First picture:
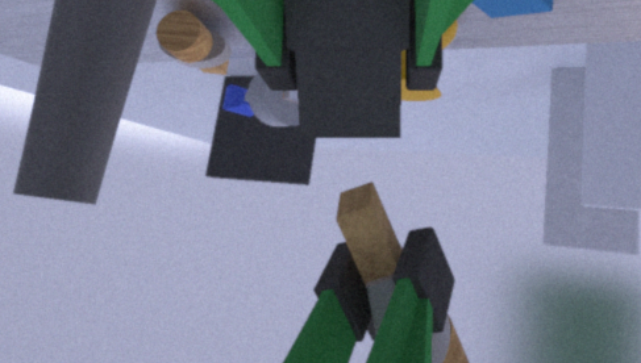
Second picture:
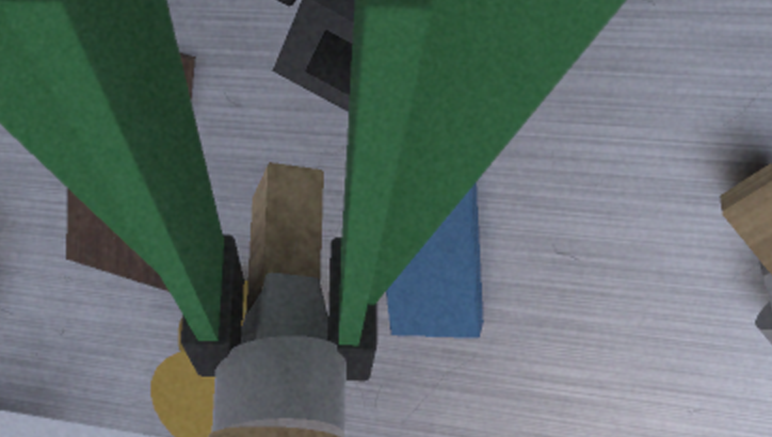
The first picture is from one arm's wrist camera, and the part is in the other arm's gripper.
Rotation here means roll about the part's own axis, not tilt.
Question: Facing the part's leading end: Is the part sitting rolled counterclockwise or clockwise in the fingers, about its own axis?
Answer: Counterclockwise

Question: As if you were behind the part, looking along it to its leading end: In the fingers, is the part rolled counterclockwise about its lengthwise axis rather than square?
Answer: No

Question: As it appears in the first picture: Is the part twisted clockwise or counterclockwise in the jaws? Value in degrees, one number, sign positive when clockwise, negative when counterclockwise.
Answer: -15

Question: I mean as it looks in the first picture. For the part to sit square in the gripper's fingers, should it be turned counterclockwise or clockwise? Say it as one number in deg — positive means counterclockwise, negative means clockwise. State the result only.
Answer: -15
